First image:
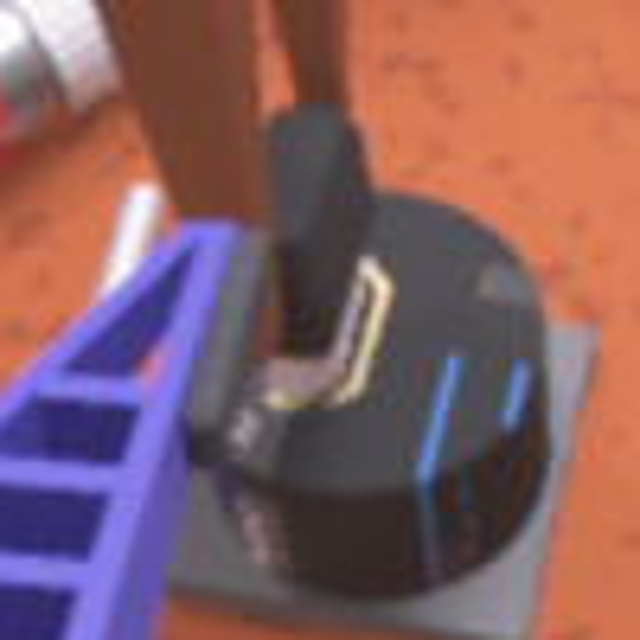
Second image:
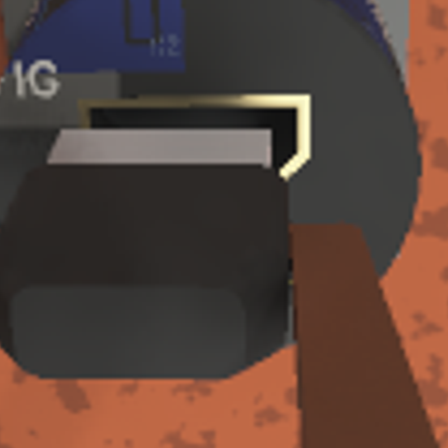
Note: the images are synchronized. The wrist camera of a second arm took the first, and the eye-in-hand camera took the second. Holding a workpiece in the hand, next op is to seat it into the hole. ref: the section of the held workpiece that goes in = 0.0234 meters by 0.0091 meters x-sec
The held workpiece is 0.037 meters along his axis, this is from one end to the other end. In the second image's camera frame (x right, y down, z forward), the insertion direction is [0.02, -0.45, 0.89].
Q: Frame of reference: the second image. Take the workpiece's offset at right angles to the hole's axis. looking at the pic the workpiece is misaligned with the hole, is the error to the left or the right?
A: to the left
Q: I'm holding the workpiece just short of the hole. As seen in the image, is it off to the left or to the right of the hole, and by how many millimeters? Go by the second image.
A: To the left, 3 mm
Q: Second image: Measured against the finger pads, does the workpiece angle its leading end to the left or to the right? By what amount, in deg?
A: 2° right
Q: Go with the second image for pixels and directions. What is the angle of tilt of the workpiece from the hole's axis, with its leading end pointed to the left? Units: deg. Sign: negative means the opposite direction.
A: -3
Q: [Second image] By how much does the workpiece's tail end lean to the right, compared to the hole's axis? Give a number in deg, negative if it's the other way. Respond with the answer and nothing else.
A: -3
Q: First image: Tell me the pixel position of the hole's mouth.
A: (332, 331)
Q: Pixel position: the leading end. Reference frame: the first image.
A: (323, 327)
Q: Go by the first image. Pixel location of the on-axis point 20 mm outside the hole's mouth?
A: (317, 247)
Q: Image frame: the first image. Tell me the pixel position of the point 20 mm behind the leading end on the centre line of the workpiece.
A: (305, 246)
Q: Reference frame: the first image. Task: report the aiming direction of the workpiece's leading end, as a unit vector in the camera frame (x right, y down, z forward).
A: [-0.02, 0.55, 0.83]
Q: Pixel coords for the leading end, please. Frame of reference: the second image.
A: (168, 165)
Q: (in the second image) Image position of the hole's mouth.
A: (195, 146)
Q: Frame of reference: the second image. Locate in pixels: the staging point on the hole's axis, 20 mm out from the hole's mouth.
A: (189, 221)
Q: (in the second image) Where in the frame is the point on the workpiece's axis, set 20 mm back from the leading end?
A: (149, 245)
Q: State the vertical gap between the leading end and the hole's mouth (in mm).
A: 5
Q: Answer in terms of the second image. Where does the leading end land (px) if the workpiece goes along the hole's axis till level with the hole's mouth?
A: (170, 147)
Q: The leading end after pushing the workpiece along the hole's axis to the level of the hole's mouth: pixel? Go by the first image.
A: (327, 348)
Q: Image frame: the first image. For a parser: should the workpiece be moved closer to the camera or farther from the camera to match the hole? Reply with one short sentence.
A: It should be moved farther from the camera.
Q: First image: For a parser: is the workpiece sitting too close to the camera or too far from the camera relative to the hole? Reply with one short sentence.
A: It is too close to the camera.
